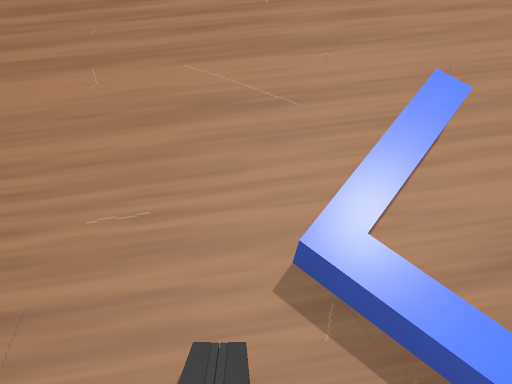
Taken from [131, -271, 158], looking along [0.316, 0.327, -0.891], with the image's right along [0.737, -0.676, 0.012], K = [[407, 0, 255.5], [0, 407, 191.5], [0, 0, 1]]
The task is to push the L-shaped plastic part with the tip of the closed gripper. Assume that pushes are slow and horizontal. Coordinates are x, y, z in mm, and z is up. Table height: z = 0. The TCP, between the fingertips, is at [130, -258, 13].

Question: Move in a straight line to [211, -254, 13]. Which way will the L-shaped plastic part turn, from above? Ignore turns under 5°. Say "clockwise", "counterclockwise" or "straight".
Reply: clockwise
